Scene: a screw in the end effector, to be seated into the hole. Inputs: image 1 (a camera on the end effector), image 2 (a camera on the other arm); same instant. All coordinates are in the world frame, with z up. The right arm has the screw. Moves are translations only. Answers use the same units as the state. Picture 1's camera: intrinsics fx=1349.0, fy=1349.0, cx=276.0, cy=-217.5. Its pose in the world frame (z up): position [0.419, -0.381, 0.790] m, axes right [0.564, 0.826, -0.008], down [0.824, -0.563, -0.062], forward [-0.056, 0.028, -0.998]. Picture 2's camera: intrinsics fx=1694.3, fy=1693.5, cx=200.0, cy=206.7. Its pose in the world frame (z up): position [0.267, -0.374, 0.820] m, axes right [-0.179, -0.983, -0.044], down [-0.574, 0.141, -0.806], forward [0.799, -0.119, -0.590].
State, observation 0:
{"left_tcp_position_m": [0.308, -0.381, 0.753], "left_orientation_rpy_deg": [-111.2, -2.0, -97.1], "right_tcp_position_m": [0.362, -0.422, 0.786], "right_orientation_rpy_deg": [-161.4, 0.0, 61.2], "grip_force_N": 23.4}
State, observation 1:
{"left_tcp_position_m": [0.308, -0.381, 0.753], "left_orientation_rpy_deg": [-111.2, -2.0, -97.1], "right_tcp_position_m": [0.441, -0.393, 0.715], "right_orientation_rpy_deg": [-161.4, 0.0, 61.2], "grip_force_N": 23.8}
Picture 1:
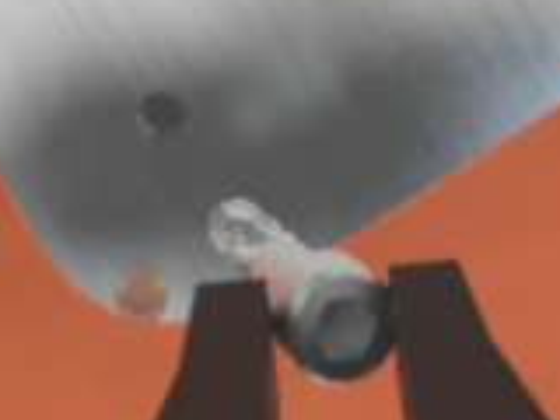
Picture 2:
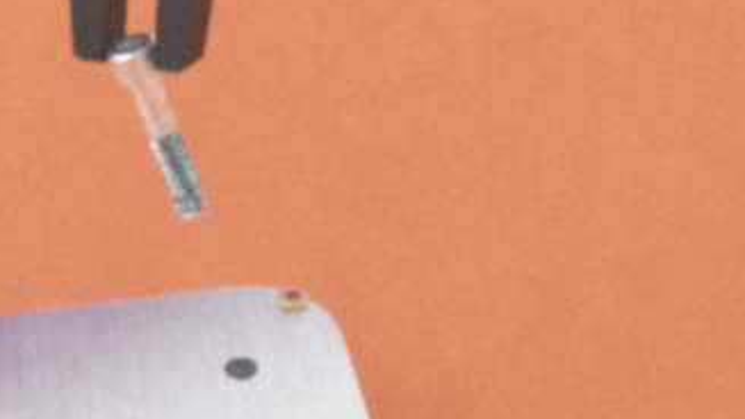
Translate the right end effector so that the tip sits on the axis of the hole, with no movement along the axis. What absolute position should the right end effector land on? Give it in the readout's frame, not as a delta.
[0.434, -0.397, 0.715]
